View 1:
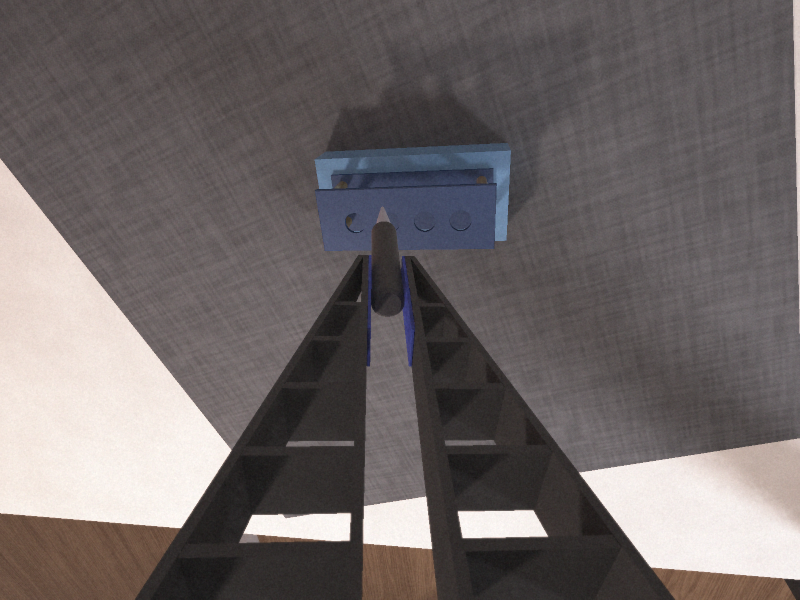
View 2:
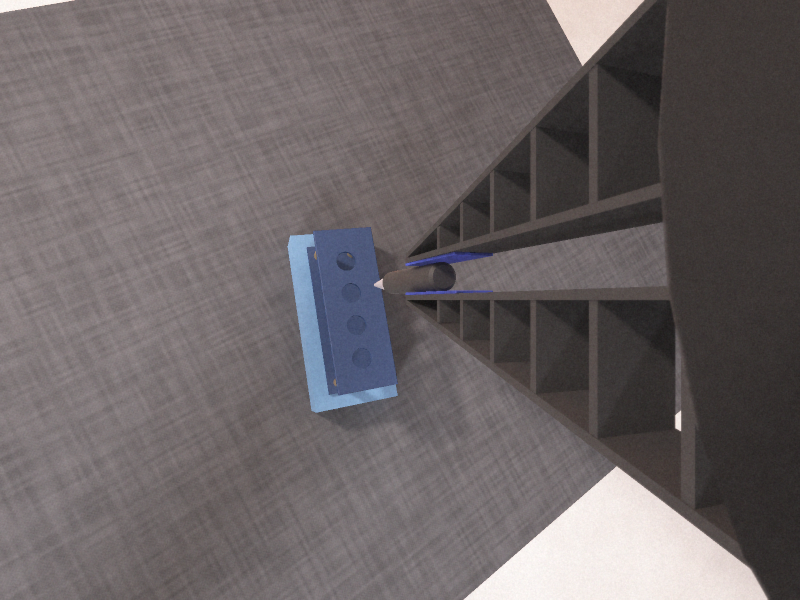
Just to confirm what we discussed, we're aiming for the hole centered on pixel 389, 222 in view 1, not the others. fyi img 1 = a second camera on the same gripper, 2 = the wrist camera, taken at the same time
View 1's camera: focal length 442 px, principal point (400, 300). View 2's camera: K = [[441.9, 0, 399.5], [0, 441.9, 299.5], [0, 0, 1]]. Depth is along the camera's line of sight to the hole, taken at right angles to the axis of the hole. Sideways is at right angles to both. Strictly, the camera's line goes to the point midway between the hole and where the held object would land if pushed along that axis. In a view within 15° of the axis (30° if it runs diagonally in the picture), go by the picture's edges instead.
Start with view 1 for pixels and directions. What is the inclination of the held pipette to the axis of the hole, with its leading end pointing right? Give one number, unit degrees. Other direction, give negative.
-10
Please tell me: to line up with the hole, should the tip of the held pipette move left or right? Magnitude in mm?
5.4 mm right
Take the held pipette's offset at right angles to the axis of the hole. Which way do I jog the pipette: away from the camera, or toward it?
away
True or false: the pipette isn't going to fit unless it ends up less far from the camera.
False
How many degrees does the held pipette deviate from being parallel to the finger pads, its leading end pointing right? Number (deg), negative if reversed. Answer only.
0
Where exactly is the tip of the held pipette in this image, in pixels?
(382, 208)
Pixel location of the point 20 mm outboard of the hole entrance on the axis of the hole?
(381, 238)
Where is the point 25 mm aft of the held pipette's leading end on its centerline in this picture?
(383, 230)
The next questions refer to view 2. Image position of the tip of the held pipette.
(375, 285)
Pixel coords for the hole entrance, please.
(351, 292)
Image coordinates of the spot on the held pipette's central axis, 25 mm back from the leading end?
(391, 283)
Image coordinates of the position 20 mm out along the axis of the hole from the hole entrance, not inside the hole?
(360, 283)
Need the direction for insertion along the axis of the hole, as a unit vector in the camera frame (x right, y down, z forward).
[-0.31, 0.19, 0.93]
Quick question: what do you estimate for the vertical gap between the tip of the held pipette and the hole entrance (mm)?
9.7
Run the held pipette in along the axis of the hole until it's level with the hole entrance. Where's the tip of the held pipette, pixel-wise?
(370, 289)
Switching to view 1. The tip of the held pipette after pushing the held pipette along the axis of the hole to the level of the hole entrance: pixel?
(386, 201)
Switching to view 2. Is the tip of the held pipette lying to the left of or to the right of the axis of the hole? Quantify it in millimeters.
9.4 mm right
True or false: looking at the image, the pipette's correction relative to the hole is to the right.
False
